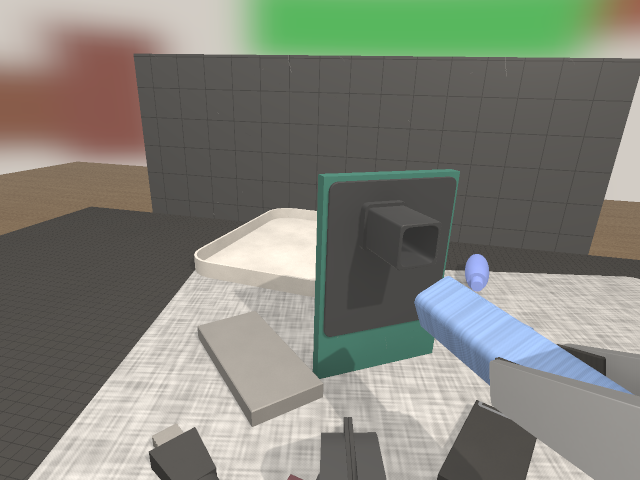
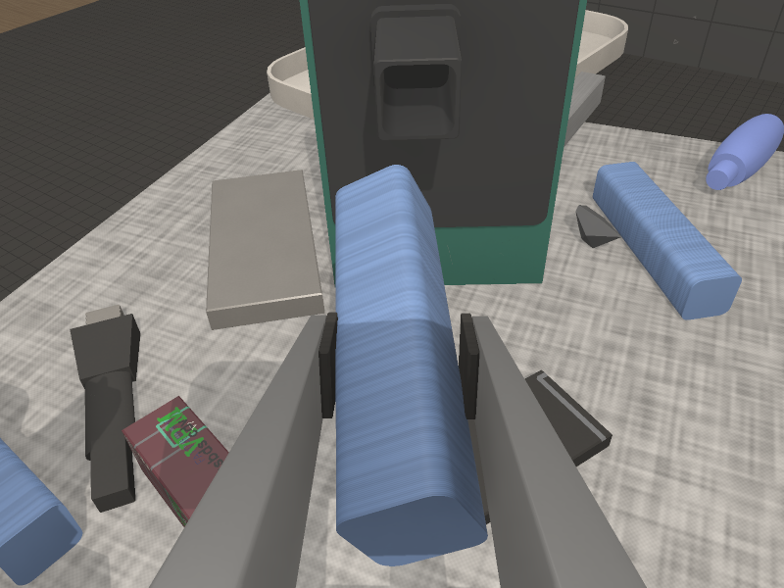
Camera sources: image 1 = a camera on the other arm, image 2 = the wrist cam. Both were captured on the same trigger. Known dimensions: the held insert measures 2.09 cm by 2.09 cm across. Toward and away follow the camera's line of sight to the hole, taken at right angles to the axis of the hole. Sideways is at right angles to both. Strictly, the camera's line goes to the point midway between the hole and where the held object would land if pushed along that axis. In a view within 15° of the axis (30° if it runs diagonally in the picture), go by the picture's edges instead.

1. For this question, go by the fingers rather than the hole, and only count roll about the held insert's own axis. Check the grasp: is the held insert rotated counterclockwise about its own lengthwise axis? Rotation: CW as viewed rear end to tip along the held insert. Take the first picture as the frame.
Yes
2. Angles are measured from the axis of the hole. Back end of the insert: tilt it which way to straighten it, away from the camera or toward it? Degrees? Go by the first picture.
Toward the camera, 5°
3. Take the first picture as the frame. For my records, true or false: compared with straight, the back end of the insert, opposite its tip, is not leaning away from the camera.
False
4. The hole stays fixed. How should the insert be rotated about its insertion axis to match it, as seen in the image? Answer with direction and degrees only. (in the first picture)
clockwise 24 degrees
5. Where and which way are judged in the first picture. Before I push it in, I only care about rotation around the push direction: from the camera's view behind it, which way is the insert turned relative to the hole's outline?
Counterclockwise
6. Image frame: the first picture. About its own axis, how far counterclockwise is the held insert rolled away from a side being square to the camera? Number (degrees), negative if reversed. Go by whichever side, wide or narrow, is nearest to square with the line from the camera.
-28
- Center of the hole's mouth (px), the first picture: (419, 246)
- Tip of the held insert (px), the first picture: (436, 302)
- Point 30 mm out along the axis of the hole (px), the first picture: (459, 268)
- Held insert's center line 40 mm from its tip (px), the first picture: (509, 357)
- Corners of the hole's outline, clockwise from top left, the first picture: (403, 228), (439, 224), (434, 263), (399, 267)
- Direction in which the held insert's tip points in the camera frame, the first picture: [-0.43, -0.39, 0.82]
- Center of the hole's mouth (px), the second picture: (418, 101)
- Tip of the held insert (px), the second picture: (384, 205)
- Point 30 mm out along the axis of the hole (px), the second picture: (420, 154)
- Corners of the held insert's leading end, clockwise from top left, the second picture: (329, 193), (403, 159), (436, 218), (367, 246)
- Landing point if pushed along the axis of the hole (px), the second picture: (386, 150)
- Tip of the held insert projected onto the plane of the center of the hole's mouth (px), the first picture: (400, 275)
